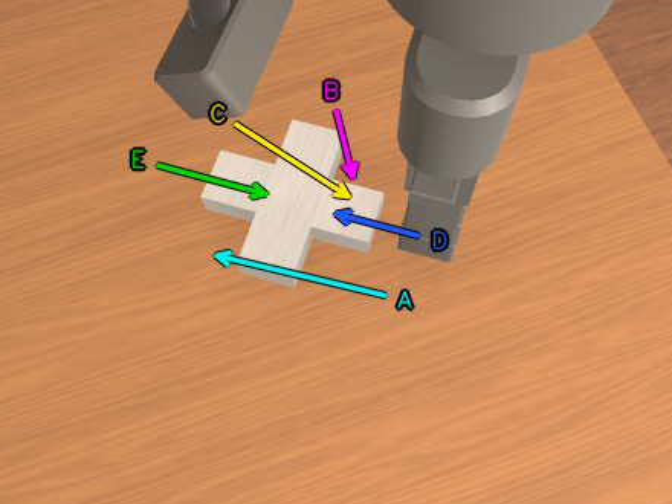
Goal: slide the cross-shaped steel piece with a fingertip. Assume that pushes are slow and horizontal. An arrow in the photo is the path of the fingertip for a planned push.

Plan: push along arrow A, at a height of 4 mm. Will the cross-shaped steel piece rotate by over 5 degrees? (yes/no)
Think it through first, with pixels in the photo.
The push goes from [384, 295] to [216, 255].
In the photo, it goes mostly left.
The center of mass is at [293, 201].
The push's line passes below the center of mass.
Pushing left, below the center of mass, turns it clockwise.
Answer: yes
